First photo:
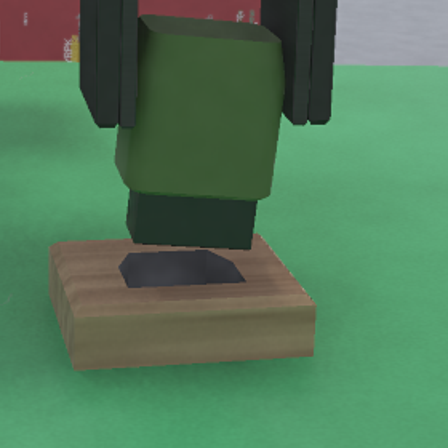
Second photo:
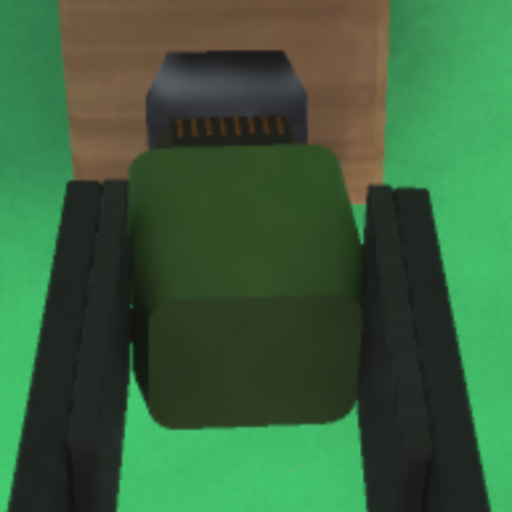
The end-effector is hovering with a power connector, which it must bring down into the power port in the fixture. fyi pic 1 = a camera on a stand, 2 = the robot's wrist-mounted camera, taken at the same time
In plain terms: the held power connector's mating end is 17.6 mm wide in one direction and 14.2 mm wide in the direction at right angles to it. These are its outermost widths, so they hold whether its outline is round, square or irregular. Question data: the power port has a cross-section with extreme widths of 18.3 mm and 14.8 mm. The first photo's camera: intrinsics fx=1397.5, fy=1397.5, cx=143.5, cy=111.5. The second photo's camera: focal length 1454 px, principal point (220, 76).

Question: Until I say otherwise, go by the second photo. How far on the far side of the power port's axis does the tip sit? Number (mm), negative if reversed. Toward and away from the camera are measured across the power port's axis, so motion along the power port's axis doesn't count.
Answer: 3.6
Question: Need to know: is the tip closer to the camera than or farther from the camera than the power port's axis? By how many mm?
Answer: 3.6 mm farther
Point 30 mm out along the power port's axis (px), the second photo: (224, 274)
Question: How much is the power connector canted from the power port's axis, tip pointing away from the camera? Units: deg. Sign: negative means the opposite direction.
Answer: 0
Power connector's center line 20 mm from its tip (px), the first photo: (199, 104)
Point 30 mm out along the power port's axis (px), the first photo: (183, 79)
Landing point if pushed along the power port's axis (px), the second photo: (227, 135)
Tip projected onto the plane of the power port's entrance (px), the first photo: (182, 276)
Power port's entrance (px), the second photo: (226, 108)
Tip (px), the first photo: (184, 231)
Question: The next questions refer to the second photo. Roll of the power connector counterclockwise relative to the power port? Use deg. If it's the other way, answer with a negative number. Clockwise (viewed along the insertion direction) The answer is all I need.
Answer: -2
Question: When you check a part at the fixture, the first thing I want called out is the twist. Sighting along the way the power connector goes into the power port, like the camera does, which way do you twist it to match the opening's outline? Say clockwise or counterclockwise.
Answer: counterclockwise
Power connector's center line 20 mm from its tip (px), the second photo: (243, 284)
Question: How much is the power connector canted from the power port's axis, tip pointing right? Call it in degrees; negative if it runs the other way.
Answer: -5
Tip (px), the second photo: (226, 170)
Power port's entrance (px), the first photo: (177, 267)
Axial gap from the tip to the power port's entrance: 7.2 mm
